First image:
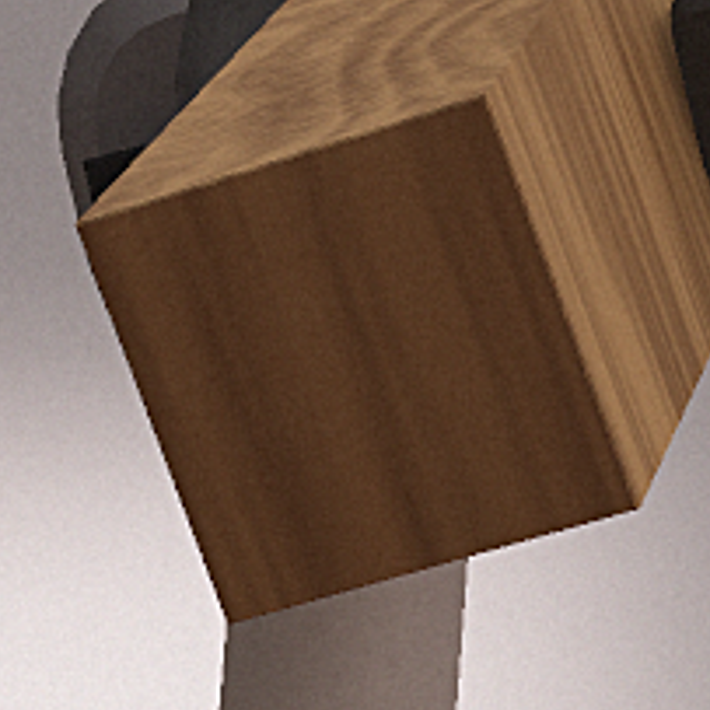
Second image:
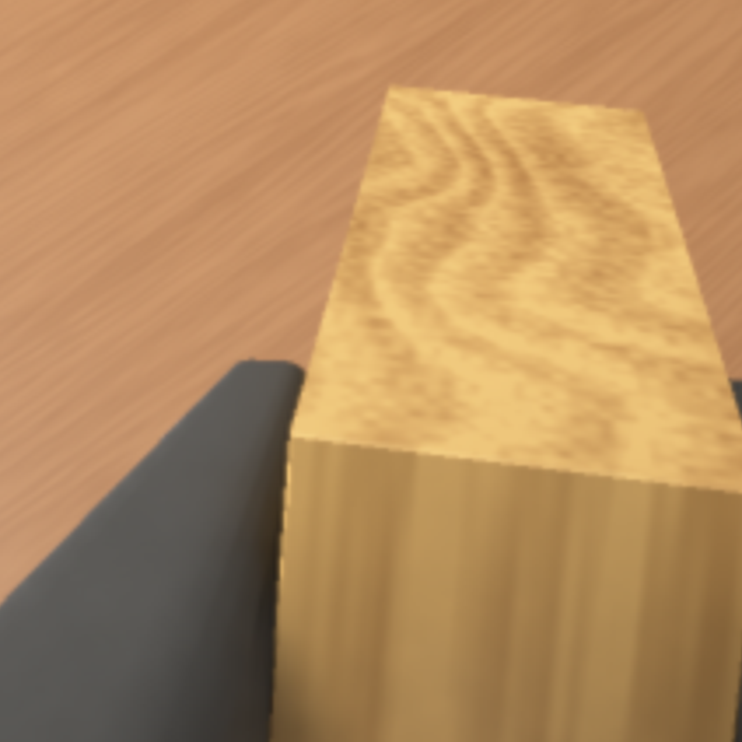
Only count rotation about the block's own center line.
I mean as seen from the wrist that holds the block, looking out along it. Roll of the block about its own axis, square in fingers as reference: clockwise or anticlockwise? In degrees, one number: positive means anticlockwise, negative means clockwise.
-5
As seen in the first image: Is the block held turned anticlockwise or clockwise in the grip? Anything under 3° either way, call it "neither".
anticlockwise
